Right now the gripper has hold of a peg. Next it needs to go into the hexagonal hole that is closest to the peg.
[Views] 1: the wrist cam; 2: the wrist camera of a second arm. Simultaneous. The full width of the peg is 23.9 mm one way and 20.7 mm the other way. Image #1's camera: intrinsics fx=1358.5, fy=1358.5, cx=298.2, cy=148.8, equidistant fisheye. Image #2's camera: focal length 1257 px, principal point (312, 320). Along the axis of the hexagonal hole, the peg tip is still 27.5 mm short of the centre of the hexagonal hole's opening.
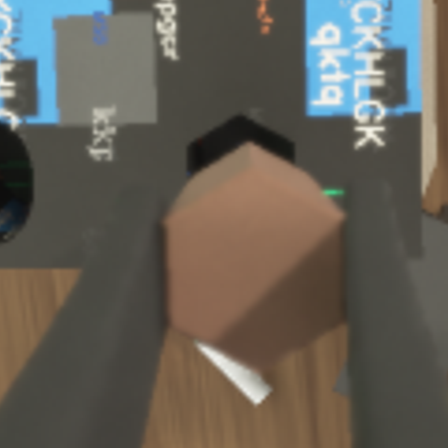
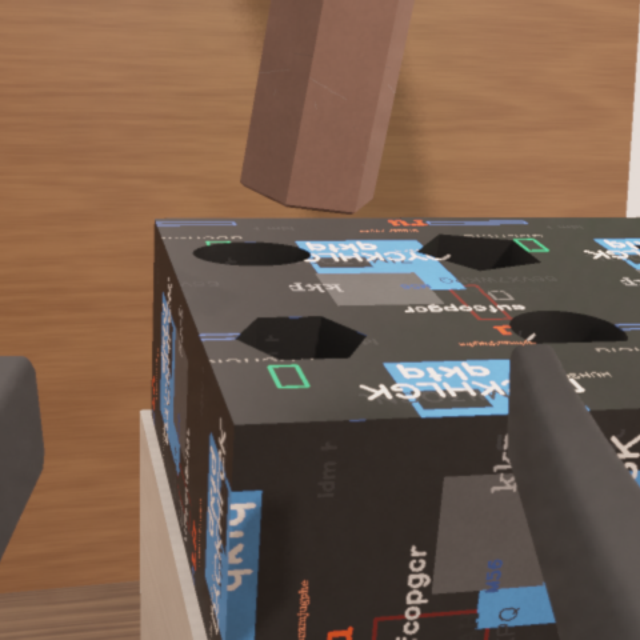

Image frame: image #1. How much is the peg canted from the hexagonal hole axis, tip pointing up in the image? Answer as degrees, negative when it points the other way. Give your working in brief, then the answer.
Tip at (250, 208)
50 mm back along its center line: (252, 235)
If it were straight, that would be at (240, 277)
The difference has a component of 40.9 px up in the image
At about 6.8 px/mm, that's 40.9 / 6.8 = 6.0 mm
Its back end leans asin(6.0 / 50) = 7° that way, so its tip points down in the image
So: -7
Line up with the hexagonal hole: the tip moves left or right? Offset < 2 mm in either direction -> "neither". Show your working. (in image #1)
Tip at (250, 208), hexagonal hole at (241, 174)
Gap along the axis ≈ 27.5 mm
Pushed straight in, it lands at (255, 181)
Its miss has a component of 13.7 px right
Scale that way ≈ 5.02 px/mm
Offset = 13.7 / 5.02 = 2.7 mm
So: Left
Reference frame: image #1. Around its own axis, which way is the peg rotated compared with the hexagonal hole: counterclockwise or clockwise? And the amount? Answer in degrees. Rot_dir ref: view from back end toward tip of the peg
0°
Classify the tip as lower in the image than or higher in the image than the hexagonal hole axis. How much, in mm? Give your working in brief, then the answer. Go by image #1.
Tip at (250, 208), hexagonal hole at (241, 174)
Gap along the axis ≈ 27.5 mm
Pushed straight in, it lands at (255, 181)
Its miss has a component of 6.2 px down in the image
Scale that way ≈ 4.94 px/mm
Offset = 6.2 / 4.94 = 1.3 mm
So: Lower, 1.3 mm
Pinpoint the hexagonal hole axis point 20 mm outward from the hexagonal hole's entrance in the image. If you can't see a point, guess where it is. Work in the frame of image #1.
(237, 193)
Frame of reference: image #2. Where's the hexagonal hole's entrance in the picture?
(301, 337)
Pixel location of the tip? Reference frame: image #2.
(306, 193)
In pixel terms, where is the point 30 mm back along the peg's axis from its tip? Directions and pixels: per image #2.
(340, 19)
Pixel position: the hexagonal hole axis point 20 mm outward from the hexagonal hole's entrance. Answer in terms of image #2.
(308, 231)
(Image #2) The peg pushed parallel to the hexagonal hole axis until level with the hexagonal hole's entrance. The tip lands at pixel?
(297, 342)
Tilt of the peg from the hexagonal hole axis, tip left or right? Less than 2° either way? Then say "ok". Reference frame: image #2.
Left
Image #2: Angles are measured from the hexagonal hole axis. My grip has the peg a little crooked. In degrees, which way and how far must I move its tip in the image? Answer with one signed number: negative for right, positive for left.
-7°
